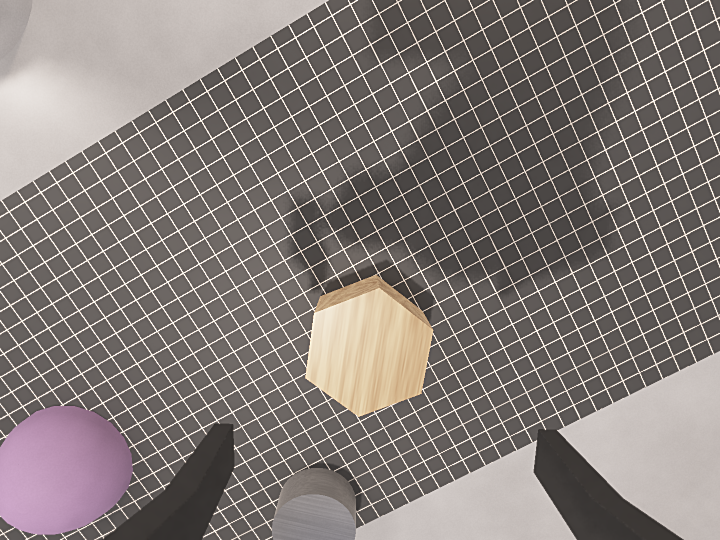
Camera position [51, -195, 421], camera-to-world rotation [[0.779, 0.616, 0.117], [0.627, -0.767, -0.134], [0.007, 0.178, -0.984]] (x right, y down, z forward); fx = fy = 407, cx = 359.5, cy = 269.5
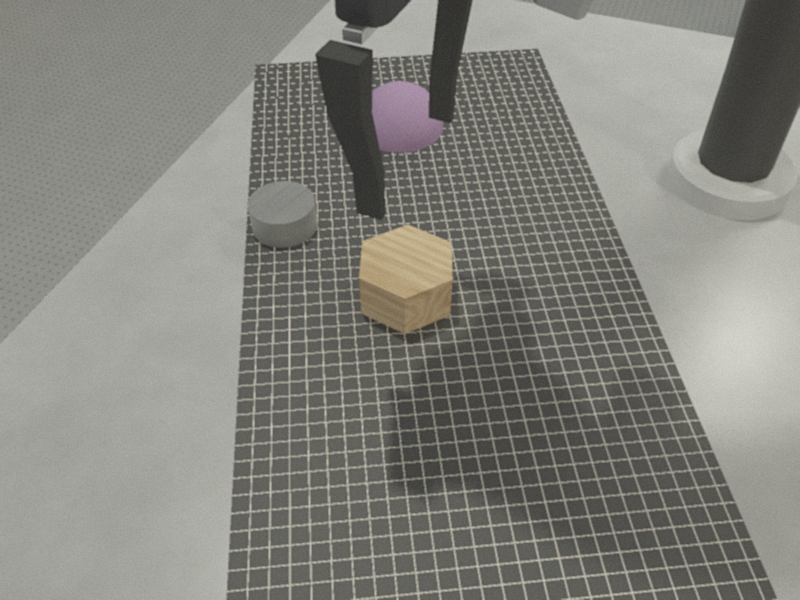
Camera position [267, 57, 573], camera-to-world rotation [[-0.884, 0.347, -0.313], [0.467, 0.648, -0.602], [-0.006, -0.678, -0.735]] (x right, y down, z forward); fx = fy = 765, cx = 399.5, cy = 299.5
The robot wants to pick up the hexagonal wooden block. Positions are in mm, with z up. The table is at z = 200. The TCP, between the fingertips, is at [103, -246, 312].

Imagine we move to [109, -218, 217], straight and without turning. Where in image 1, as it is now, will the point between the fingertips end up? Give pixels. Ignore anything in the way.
[417, 303]

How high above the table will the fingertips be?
17 mm

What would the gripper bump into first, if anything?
The hexagonal wooden block

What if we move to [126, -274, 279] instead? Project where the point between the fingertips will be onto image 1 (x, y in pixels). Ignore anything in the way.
[379, 479]

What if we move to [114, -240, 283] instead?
[413, 402]

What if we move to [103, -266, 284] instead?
[345, 441]

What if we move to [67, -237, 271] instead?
[320, 311]
